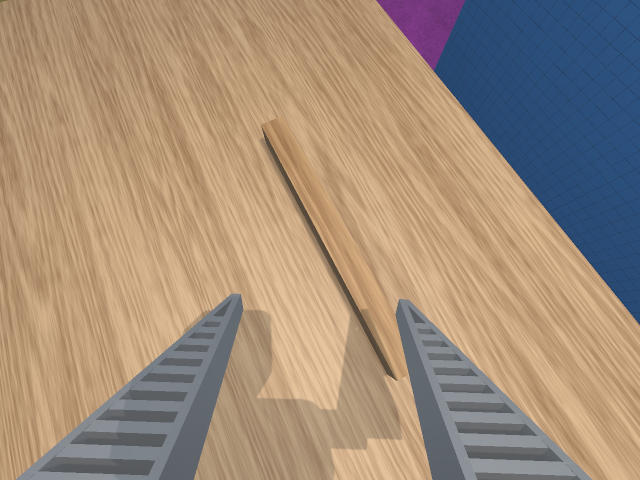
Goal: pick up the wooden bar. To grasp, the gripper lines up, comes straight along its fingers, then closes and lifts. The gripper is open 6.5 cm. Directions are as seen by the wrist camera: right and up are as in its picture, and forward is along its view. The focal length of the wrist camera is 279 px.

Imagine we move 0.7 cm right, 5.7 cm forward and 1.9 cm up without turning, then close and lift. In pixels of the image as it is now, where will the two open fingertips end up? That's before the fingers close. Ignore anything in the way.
(279, 250) and (383, 253)

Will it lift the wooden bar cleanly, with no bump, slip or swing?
No

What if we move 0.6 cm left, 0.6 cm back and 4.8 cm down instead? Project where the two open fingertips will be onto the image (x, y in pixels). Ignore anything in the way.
(223, 425) and (386, 431)
